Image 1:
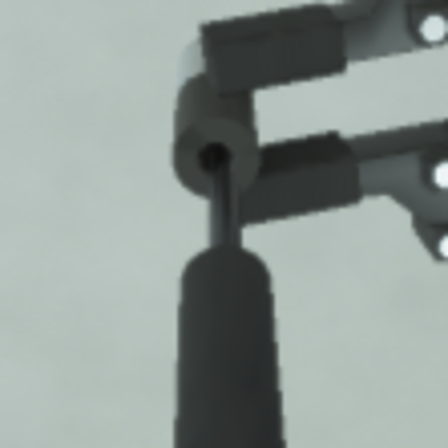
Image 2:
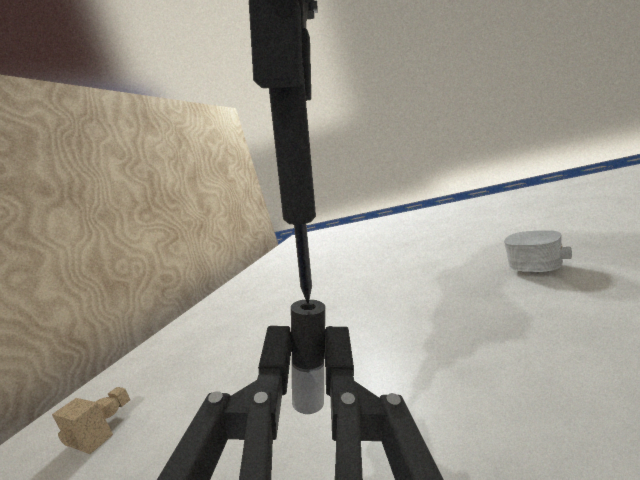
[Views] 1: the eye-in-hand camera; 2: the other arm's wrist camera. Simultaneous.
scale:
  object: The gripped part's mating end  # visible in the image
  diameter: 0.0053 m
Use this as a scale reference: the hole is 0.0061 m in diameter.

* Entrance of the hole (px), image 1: (215, 159)
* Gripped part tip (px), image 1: (223, 163)
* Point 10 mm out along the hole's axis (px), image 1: (216, 181)
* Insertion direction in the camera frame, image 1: [-0.03, -0.35, 0.94]
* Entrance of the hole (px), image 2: (308, 306)
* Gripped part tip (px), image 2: (307, 303)
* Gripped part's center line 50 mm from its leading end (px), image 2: (296, 189)
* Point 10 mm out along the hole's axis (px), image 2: (308, 285)
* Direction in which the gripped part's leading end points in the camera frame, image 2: [0.09, 0.97, 0.22]
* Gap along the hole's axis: 2 mm
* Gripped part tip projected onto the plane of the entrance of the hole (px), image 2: (307, 307)
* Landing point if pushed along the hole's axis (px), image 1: (223, 158)
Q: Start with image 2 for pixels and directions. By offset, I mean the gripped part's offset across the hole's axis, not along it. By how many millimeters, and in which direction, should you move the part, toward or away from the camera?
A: 1 mm away from the camera
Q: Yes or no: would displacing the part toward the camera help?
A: No
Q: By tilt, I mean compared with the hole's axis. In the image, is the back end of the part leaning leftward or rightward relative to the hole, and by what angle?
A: Leftward, 5°
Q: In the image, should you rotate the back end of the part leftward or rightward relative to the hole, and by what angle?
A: Rightward, 5°
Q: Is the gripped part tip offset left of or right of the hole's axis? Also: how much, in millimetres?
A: 0 mm
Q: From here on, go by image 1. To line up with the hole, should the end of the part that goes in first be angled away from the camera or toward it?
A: away
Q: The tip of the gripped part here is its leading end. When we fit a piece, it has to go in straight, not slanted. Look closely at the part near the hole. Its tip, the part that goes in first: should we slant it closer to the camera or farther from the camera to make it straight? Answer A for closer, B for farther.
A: B
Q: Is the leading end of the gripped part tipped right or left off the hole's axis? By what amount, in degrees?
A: 0 degrees
